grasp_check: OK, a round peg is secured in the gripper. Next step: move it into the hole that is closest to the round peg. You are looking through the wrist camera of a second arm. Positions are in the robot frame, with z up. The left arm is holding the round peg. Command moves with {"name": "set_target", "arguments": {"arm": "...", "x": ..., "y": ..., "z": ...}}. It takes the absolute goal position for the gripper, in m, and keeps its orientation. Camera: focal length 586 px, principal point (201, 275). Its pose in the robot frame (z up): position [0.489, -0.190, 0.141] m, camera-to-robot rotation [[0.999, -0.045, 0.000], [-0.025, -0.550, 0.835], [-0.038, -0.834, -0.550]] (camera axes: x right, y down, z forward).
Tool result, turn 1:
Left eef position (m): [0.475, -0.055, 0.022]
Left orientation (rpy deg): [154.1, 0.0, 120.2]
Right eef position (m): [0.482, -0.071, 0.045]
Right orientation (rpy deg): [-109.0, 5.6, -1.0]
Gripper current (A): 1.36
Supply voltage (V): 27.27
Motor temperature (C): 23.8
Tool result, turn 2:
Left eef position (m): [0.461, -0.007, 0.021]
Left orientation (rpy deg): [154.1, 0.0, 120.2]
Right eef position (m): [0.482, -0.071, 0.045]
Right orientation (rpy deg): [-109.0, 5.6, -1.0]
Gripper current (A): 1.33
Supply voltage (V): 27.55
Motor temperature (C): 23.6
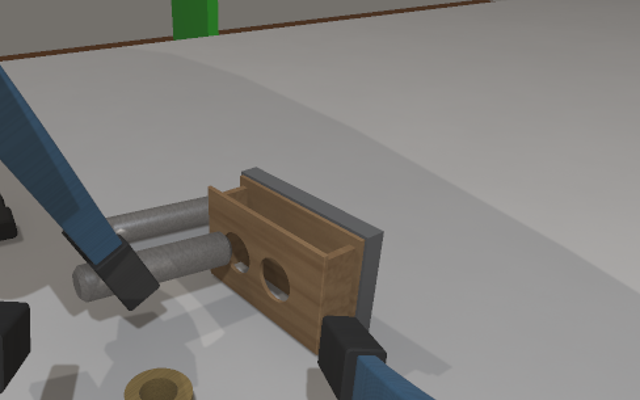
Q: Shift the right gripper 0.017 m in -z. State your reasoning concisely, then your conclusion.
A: Now at [0.482, -0.071, 0.045]
Move by [0.000, 0.000, -0.017]
x: 0.482 + 0.000 = 0.482
y: -0.071 + 0.000 = -0.071
z: 0.045 - 0.017 = 0.028
So: {"name": "set_target", "arguments": {"arm": "right", "x": 0.482, "y": -0.071, "z": 0.028}}

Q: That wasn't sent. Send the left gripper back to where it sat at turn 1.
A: {"name": "set_target", "arguments": {"arm": "left", "x": 0.475, "y": -0.055, "z": 0.022}}
